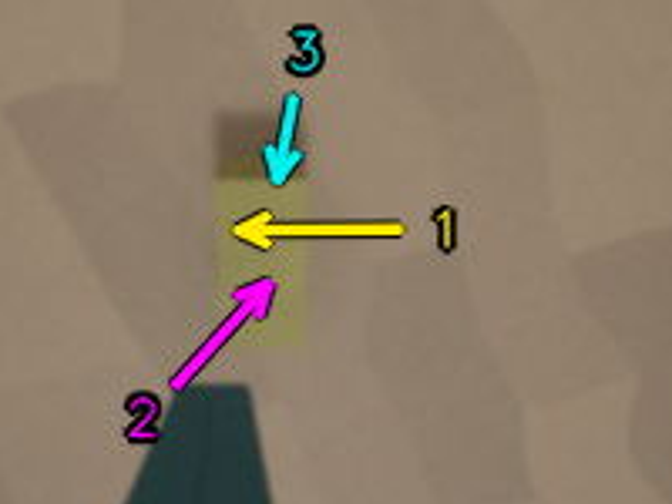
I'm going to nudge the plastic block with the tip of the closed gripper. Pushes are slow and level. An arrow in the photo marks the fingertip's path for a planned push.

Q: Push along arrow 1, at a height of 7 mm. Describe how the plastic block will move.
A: It slides, and turns counterclockwise by about 40° (seen from above).
